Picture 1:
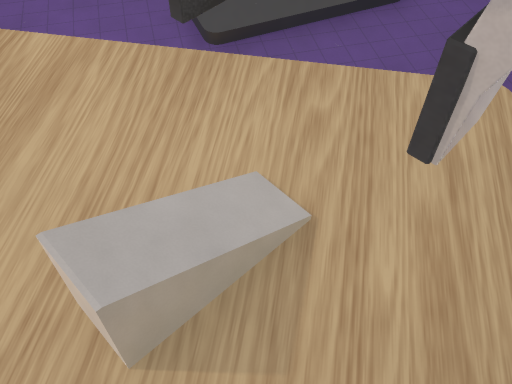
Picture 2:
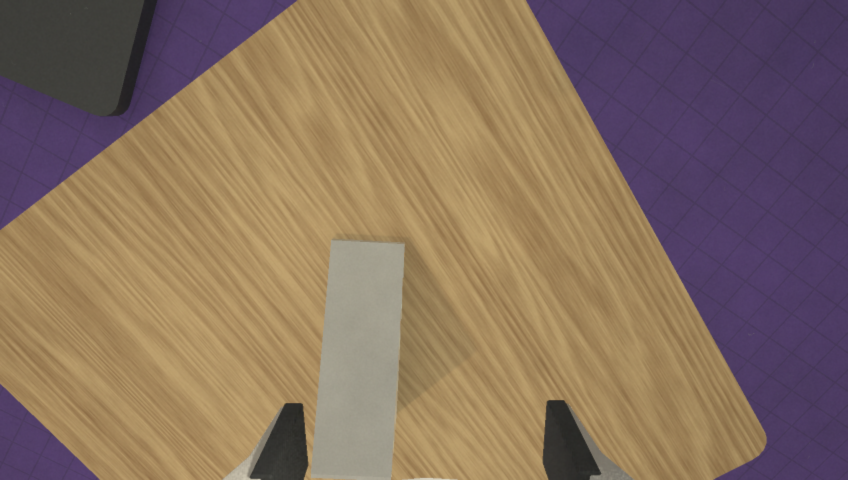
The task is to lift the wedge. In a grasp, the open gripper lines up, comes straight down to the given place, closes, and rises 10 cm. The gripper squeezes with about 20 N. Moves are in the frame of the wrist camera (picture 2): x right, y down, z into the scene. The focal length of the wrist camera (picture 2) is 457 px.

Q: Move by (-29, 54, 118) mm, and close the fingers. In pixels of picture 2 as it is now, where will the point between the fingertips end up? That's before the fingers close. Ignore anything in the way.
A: (372, 441)

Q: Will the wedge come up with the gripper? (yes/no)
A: no

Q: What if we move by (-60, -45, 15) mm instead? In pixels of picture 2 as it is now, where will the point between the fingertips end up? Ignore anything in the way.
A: (237, 270)

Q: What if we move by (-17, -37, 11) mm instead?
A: (370, 299)

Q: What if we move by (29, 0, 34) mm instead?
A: (505, 393)

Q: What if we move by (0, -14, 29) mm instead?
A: (424, 357)

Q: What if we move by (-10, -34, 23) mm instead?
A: (395, 304)

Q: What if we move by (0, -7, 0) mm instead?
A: (425, 407)

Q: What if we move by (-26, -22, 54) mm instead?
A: (360, 321)
